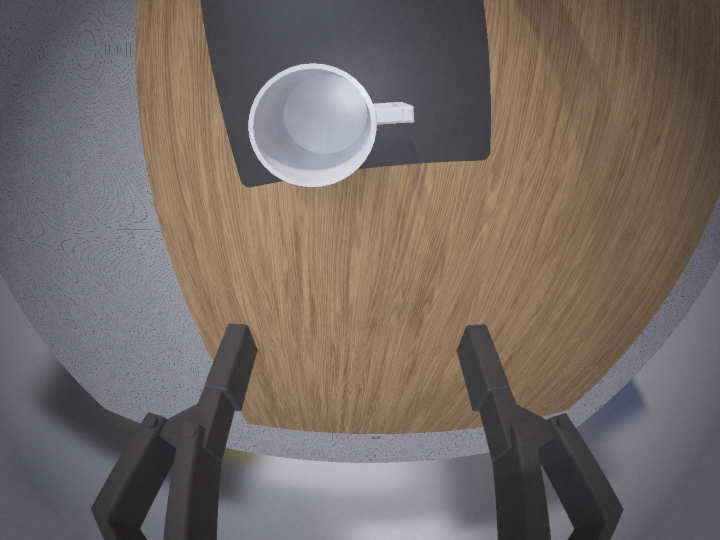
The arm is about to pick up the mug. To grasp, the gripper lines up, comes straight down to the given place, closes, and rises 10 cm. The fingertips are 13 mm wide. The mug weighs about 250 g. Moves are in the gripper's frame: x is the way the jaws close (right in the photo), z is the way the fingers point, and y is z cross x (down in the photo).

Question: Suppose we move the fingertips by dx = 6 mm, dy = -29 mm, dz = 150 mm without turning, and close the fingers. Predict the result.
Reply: It's held firmly, and lifts cleanly.

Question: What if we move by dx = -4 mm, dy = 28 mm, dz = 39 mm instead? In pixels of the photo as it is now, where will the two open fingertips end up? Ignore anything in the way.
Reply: (276, 315) and (422, 316)

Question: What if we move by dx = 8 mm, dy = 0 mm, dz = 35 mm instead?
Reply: (289, 282) and (457, 282)

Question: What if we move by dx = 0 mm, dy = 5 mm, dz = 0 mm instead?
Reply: (256, 345) and (457, 346)

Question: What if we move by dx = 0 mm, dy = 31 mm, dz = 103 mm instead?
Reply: (302, 255) and (412, 255)
